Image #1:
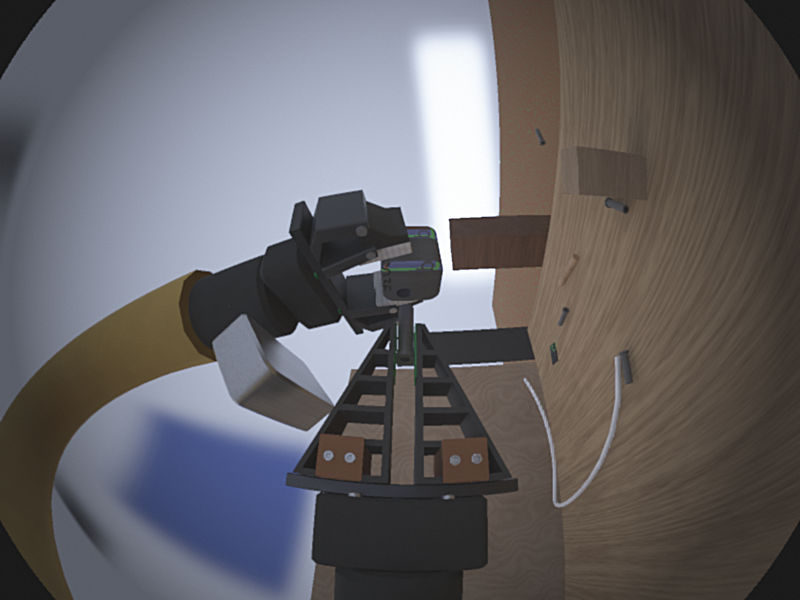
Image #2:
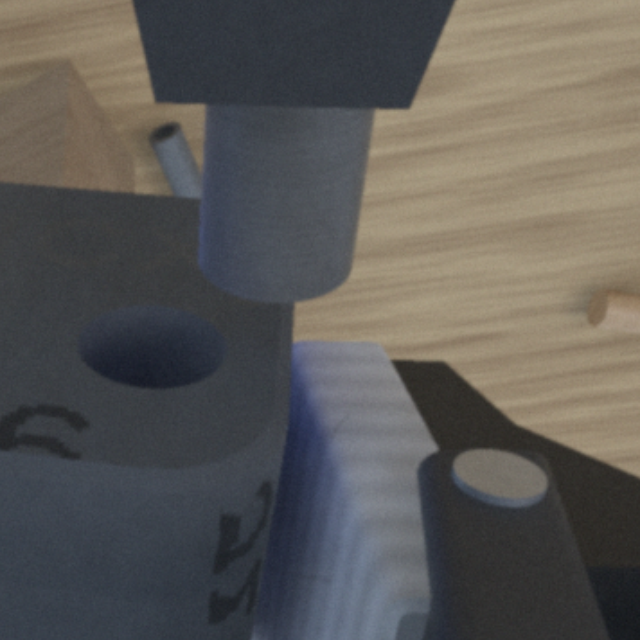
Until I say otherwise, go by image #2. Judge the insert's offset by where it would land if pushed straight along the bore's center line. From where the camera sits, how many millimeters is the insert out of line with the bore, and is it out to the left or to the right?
6 mm, to the right
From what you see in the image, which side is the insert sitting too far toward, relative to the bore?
The right
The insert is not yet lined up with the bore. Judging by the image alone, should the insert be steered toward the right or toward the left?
Toward the left
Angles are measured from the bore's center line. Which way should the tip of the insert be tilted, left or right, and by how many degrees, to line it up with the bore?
Left, 3 degrees
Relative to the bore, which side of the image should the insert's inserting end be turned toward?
Left
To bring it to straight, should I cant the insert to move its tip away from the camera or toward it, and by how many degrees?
Tip toward the camera, 4°
